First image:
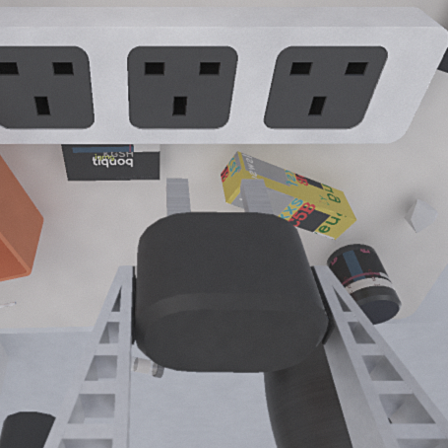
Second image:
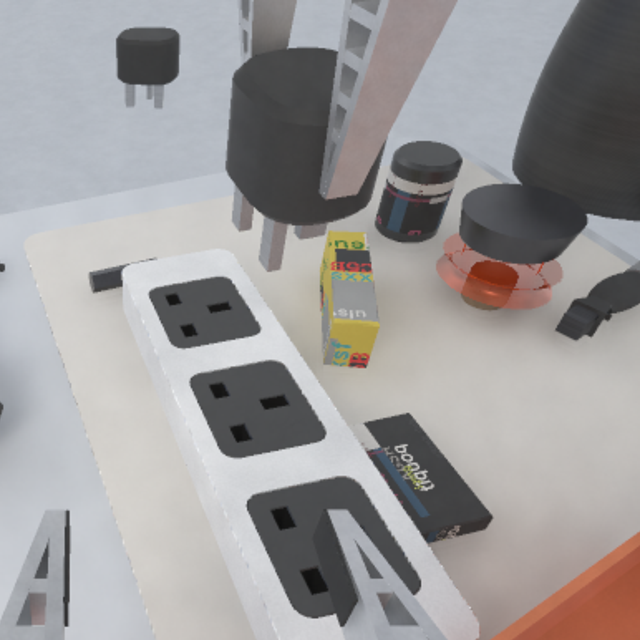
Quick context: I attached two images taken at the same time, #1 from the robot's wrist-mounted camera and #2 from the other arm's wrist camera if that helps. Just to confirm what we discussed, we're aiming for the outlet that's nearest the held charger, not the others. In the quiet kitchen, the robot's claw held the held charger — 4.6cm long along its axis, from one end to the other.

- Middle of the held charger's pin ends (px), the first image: (210, 206)
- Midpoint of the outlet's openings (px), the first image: (180, 90)
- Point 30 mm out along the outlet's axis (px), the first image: (185, 132)
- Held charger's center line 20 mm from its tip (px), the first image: (217, 255)
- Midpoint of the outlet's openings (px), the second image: (254, 405)
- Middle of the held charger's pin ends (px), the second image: (285, 239)
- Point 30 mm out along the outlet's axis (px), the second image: (265, 342)
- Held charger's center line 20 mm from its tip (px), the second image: (295, 176)
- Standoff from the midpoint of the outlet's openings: 64.3 mm
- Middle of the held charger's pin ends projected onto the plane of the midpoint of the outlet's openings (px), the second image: (258, 392)
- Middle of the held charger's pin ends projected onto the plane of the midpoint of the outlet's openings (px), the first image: (194, 99)

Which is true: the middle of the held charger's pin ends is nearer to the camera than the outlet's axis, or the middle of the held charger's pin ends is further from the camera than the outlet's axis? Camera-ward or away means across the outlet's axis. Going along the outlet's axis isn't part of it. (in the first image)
Further

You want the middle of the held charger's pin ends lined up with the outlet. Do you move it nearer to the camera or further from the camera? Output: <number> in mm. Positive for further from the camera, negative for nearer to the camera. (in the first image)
-4.9

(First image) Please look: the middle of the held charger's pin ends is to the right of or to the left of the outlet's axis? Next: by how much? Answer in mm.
5.1 mm right

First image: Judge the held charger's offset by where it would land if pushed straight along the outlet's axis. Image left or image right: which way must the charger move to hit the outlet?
Image left

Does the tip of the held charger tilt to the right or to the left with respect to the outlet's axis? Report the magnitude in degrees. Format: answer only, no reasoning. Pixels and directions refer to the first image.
0.6° right

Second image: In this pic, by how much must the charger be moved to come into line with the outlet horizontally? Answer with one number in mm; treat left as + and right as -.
+0.7 mm

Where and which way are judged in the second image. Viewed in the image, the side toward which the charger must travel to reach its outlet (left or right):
Left
